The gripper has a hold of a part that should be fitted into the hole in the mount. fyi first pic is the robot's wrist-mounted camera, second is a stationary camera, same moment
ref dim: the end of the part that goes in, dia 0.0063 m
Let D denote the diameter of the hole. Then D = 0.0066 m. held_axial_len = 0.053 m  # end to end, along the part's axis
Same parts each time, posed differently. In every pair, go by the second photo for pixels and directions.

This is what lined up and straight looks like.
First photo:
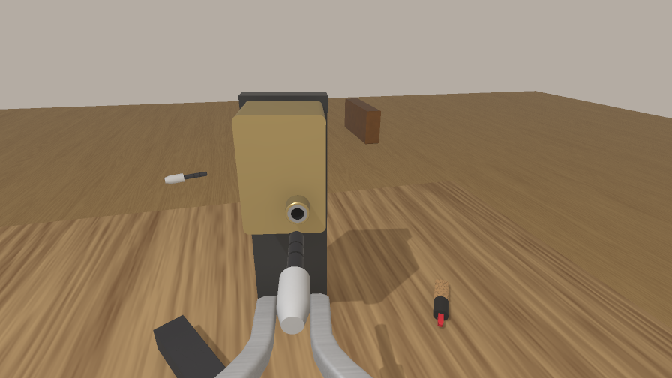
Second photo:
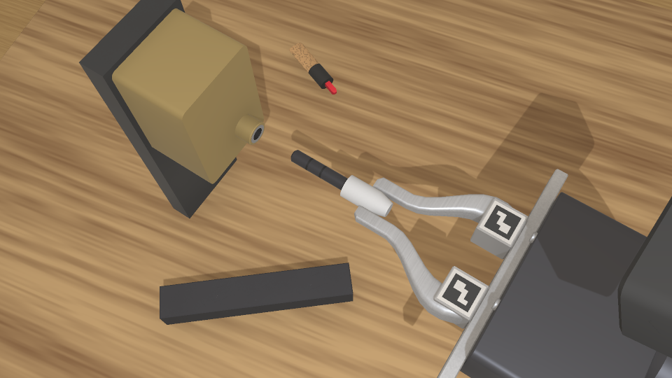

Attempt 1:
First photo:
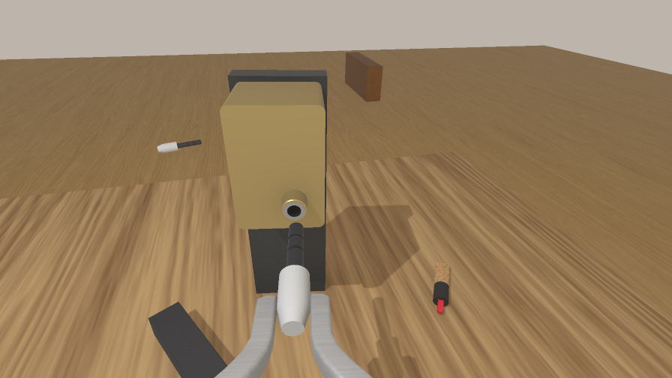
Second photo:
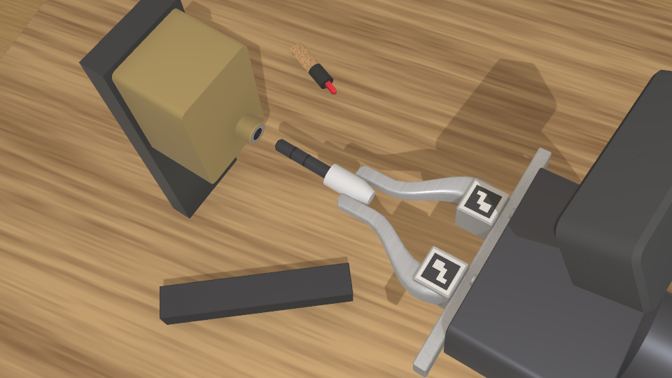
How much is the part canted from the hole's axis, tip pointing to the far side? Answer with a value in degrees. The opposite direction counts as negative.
0
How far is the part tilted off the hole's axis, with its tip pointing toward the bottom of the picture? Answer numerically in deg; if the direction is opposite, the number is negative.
0
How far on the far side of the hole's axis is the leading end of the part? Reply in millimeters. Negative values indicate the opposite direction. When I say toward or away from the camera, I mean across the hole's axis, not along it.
1.2

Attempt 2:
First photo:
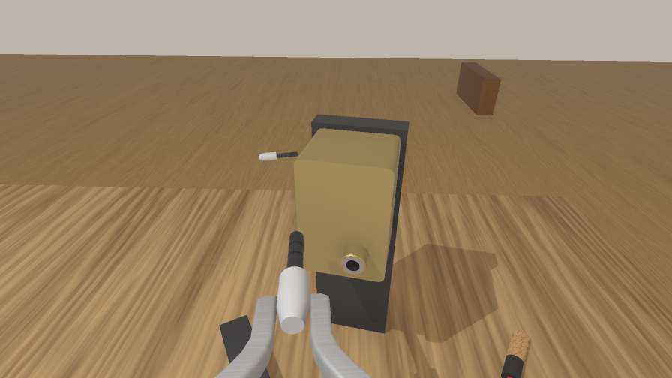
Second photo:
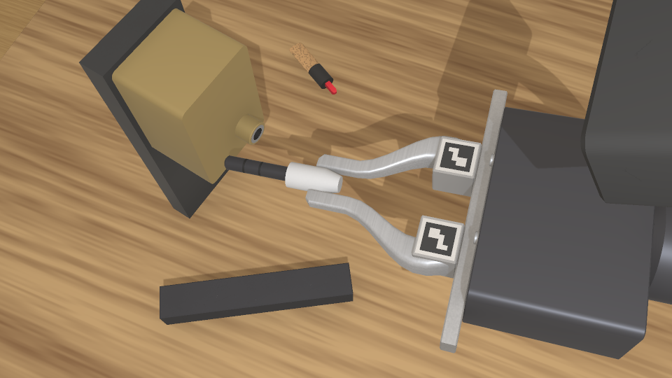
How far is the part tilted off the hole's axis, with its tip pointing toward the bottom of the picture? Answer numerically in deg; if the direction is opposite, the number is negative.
19
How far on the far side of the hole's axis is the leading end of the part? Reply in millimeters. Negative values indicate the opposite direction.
-23.4

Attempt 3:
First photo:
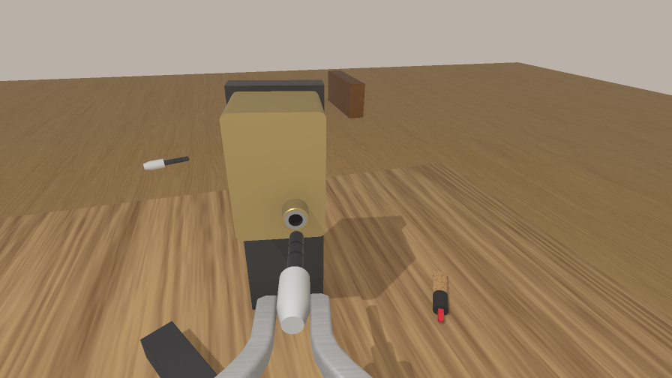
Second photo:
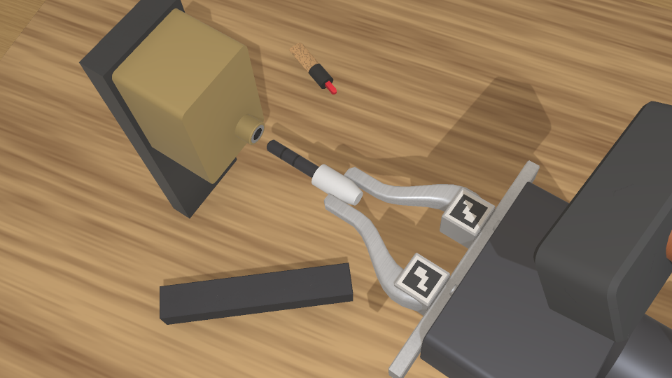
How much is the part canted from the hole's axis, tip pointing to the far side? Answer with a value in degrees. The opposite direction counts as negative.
5
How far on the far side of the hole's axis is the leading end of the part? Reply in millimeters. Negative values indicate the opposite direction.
4.0

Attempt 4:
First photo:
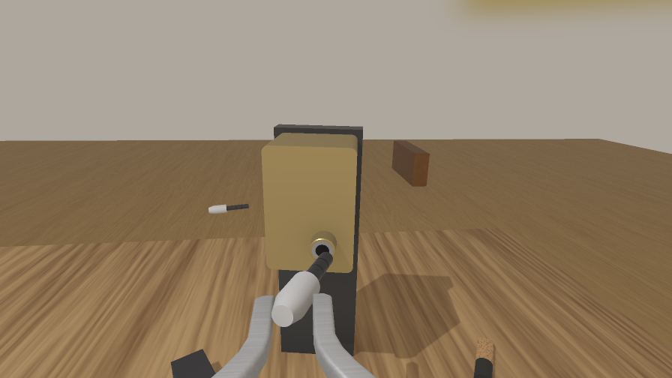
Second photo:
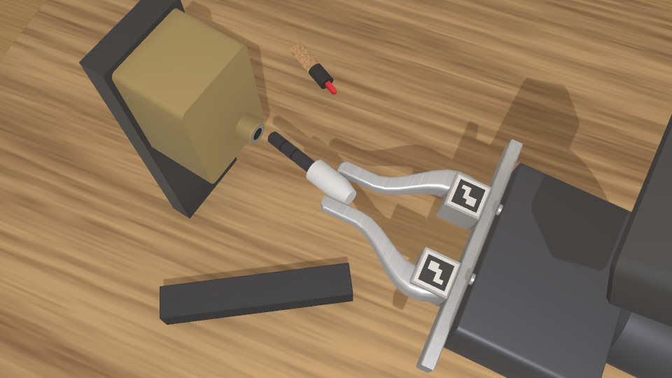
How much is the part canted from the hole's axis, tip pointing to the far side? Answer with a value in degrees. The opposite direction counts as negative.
11
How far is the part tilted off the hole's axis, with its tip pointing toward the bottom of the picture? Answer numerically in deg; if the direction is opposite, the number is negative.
-7
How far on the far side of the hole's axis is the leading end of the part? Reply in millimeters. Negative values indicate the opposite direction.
1.1
